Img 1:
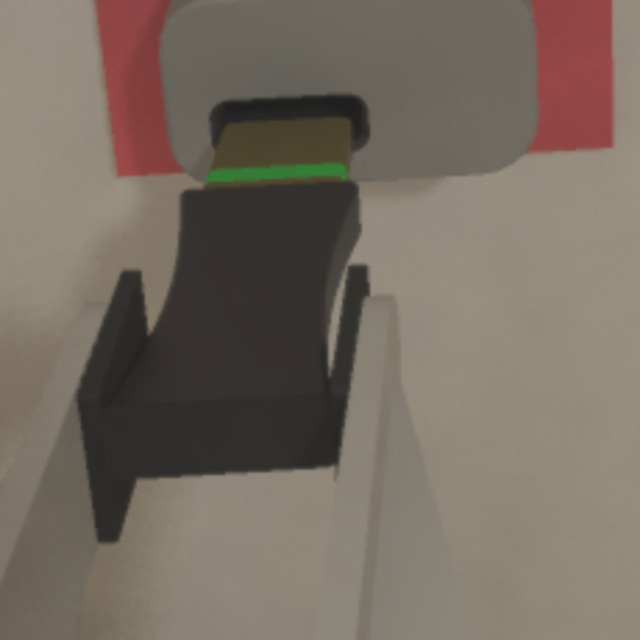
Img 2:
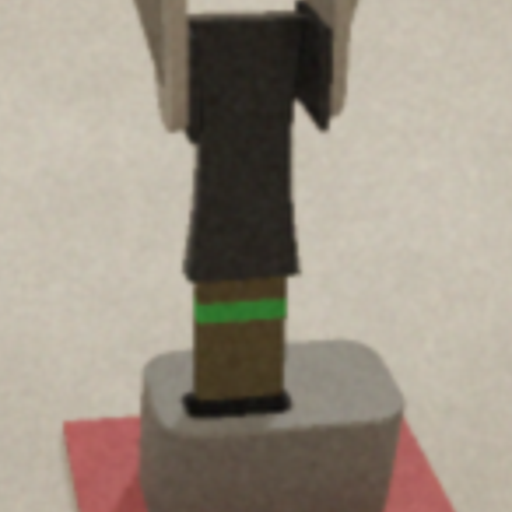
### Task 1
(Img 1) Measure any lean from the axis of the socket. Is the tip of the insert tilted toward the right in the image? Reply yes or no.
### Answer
yes
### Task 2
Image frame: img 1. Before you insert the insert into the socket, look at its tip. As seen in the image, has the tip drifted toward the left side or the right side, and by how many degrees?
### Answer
The right side, 2 degrees
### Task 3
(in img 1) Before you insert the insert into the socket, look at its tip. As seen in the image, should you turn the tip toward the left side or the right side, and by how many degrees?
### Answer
The left side, 2 degrees
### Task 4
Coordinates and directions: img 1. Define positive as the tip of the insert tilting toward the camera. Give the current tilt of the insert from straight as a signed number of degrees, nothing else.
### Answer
-9
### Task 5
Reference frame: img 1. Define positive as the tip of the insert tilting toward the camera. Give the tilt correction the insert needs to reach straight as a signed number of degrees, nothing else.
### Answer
9
